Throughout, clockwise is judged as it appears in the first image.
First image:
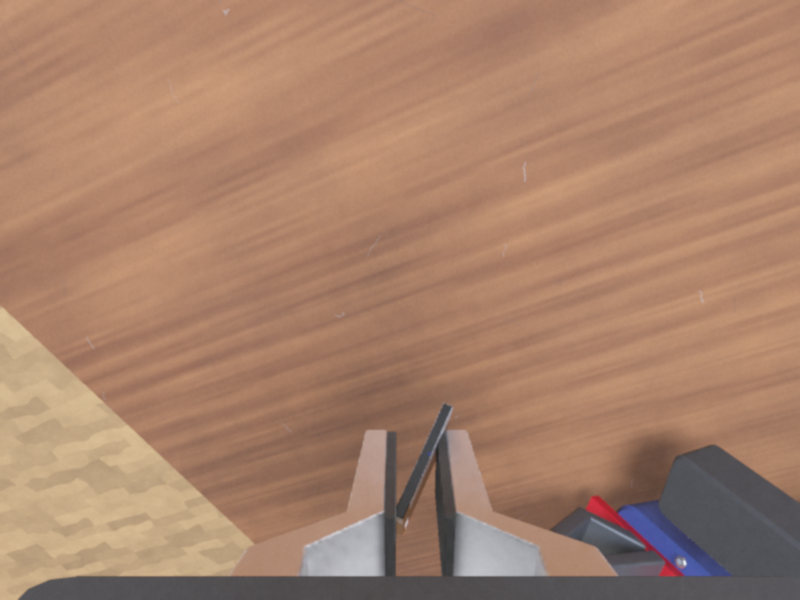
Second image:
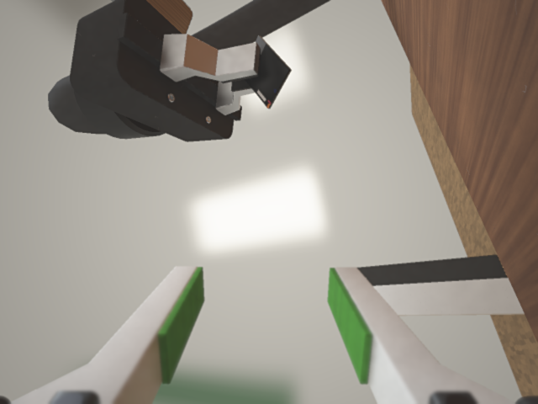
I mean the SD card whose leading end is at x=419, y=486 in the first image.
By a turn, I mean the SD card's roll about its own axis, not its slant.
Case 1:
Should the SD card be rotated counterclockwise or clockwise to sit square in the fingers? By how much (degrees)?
counterclockwise, 25°
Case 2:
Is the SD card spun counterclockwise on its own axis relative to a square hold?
no
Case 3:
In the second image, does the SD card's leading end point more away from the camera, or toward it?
toward
